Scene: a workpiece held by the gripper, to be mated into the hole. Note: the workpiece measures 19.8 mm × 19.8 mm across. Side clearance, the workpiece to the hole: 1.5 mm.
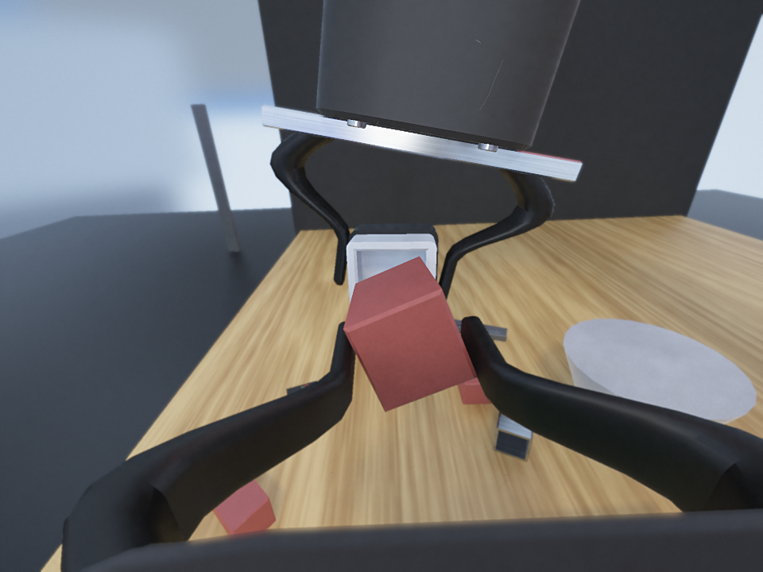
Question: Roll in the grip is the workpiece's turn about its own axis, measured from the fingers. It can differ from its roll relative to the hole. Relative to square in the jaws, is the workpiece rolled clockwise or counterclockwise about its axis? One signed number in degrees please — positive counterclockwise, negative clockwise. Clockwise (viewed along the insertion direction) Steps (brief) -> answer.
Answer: Across its tip, its midline runs from (371, 311) to (429, 287)
Square in the fingers, that would run from (369, 300) to (431, 298)
So it's rolled about 21° counterclockwise
Final answer: 21
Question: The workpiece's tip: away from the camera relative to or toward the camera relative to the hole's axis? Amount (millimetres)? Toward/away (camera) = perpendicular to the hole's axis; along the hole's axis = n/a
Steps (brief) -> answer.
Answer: Tip at (400, 299), hole at (391, 284)
Gap along the axis ≈ 14.1 mm
Pushed straight in, it lands at (401, 282)
Its miss has a component of 2.9 px toward the camera
Scale that way ≈ 2.81 px/mm
Offset = 2.9 / 2.81 = 1.0 mm
Final answer: toward, 1.0 mm
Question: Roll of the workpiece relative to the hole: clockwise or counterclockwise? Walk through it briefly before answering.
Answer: Across its tip, its midline runs from (371, 311) to (429, 287)
Matched to the hole, that would run from (369, 300) to (431, 298)
So it's rolled about 22° counterclockwise
Final answer: counterclockwise
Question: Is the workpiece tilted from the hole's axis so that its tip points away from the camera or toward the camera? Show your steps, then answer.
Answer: If it were straight, the workpiece would be seen about 23° from end-on
It's seen about 18° from end-on
Its back end leans 23 - 18 = 5° toward the camera, so its tip points away from the camera
Final answer: away
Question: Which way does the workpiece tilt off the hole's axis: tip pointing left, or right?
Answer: left
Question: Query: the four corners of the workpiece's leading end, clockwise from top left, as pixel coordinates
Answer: (358, 284), (417, 258), (441, 314), (384, 337)
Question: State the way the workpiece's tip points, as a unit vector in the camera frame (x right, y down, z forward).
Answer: [0.00, -0.26, 0.97]
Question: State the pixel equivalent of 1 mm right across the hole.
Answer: 3.0
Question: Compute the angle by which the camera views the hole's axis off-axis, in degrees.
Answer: 21 degrees
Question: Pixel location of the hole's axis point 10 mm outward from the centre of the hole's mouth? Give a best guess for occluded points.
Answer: (389, 296)
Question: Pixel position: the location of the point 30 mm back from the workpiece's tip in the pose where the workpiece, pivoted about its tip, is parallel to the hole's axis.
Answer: (395, 357)
